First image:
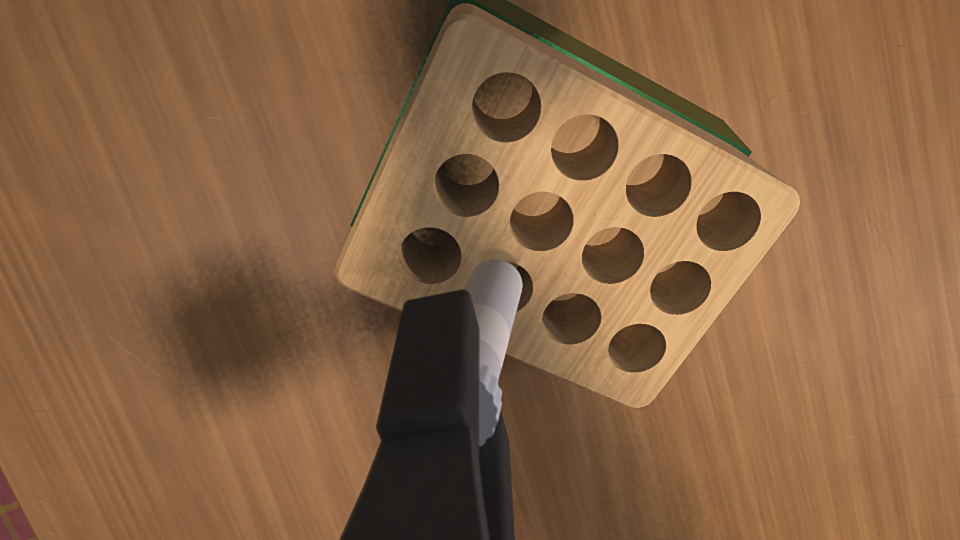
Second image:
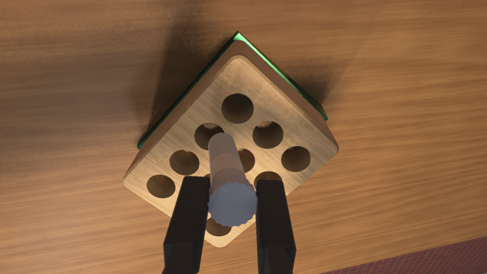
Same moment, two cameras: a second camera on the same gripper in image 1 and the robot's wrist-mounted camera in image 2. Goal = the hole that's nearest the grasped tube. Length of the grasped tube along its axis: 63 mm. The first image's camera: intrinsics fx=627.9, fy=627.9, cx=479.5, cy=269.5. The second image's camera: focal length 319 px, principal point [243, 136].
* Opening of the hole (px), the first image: [502, 288]
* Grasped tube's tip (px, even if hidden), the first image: [496, 282]
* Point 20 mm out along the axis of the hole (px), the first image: [505, 323]
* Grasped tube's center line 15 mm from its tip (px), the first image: [488, 304]
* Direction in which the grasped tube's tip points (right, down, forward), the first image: [0.16, -0.35, 0.92]
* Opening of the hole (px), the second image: [209, 137]
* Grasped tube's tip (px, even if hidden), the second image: [221, 144]
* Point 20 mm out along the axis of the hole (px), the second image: [206, 154]
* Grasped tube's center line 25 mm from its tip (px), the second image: [225, 162]
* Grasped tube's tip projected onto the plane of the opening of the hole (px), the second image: [222, 136]
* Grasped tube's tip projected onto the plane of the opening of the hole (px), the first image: [495, 267]
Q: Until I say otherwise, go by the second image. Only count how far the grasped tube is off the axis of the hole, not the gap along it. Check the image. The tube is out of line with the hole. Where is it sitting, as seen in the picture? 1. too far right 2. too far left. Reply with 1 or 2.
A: 1
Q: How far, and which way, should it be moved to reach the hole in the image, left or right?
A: 7.2 mm left
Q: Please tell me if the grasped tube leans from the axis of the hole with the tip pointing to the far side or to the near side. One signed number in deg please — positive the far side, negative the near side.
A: 9
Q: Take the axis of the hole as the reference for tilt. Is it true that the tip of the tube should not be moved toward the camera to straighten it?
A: No
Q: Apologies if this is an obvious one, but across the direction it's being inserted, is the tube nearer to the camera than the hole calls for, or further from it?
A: nearer
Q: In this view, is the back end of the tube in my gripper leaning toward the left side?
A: No
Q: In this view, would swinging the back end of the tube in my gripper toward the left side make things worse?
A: No
